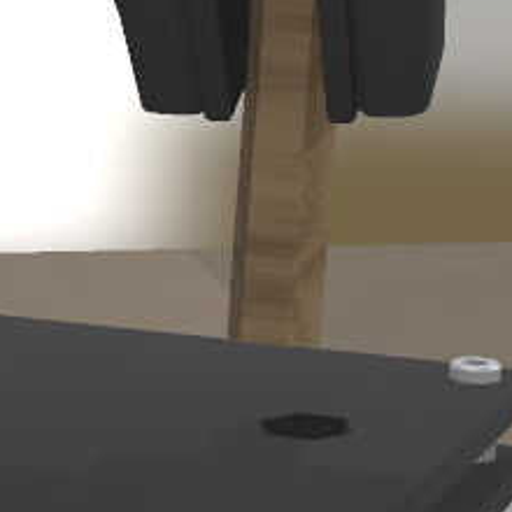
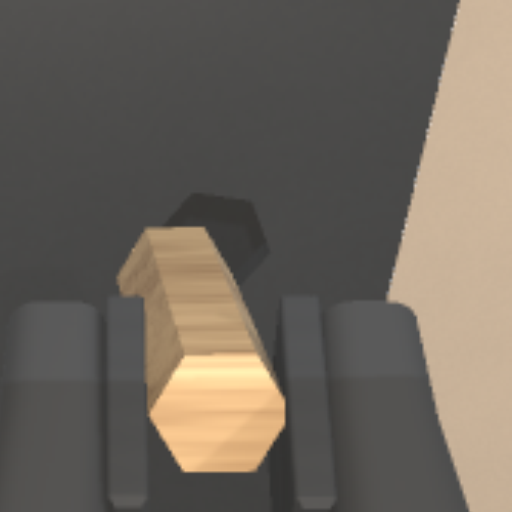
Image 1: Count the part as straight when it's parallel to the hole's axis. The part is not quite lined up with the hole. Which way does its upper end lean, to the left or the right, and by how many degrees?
To the right, 3°

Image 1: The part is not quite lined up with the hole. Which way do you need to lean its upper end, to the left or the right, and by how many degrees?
To the left, 3°

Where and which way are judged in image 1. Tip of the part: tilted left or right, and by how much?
Left by 3°

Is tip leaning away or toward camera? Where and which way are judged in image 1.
toward

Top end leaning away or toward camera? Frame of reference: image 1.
away

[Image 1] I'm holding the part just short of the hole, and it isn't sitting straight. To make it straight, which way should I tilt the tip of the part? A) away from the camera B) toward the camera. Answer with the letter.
A

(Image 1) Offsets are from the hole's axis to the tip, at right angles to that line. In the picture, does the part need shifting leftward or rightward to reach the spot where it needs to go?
It needs shifting rightward.

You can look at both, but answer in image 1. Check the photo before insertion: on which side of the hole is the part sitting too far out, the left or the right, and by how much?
The left, 3.2 mm

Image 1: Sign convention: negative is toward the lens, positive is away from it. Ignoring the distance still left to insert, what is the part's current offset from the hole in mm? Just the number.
1.1

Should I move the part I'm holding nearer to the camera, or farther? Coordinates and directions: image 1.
I should move it nearer.

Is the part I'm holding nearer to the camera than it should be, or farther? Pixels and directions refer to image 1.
It's farther than it should be.
